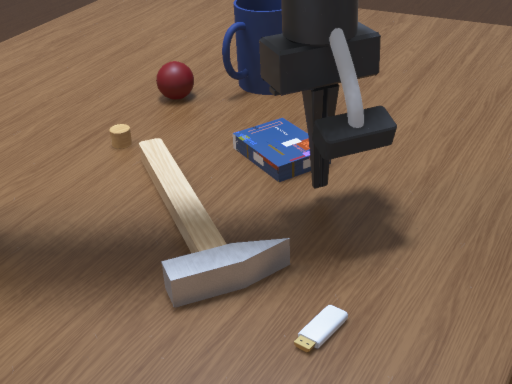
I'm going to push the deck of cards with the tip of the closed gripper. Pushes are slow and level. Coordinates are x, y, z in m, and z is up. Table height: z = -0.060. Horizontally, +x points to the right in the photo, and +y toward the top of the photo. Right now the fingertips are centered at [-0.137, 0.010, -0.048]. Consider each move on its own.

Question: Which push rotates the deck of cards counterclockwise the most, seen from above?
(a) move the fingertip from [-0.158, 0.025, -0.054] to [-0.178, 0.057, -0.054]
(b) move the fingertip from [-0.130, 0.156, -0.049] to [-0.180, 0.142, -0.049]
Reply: (b)

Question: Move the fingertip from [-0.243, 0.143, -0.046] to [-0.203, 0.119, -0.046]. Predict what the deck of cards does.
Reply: It slides along with almost no turn.

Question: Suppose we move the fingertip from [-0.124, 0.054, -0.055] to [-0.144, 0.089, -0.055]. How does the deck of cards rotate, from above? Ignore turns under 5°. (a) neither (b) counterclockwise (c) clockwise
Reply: b

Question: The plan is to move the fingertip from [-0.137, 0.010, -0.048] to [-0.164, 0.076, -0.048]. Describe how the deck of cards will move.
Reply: It slides along with almost no turn.

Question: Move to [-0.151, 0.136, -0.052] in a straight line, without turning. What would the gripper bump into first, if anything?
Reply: The deck of cards

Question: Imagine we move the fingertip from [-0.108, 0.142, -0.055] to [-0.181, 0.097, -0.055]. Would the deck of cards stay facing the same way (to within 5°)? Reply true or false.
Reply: true
